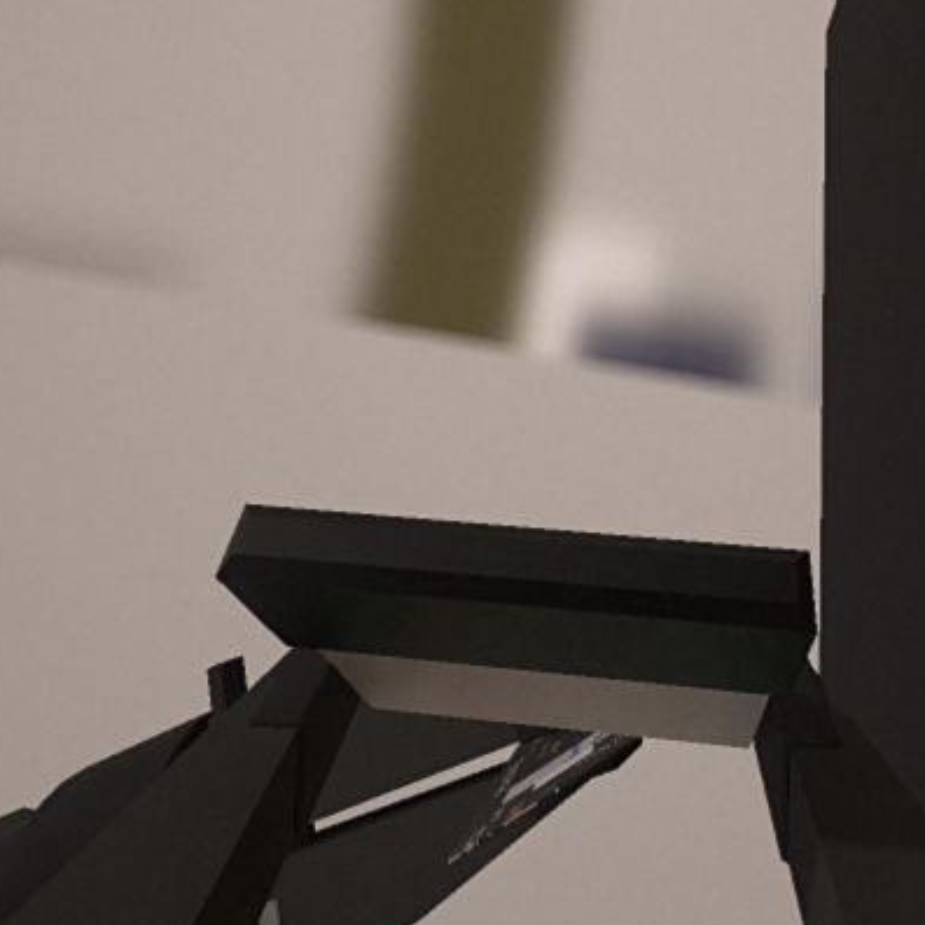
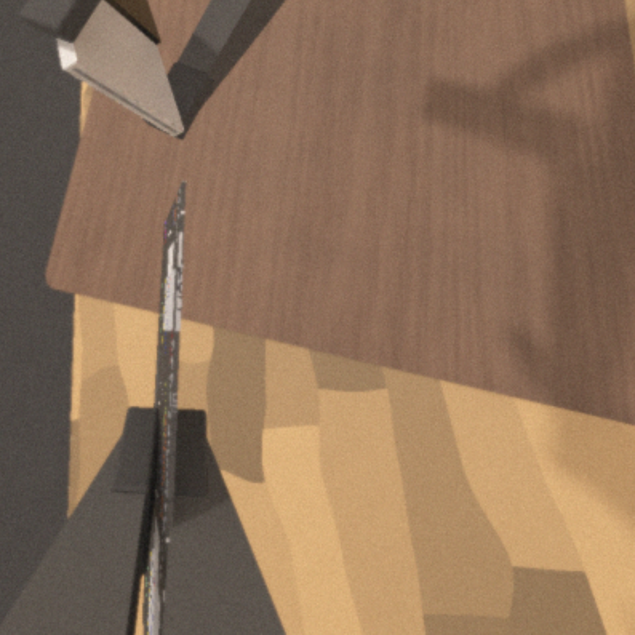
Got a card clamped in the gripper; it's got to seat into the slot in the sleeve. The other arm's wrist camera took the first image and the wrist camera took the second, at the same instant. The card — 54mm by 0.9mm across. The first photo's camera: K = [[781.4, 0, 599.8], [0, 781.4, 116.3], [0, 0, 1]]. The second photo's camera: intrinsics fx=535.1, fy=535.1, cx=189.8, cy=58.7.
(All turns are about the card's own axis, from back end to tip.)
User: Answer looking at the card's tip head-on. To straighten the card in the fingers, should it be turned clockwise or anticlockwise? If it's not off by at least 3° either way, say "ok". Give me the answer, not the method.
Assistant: clockwise

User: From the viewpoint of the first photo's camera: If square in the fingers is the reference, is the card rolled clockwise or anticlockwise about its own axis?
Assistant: anticlockwise
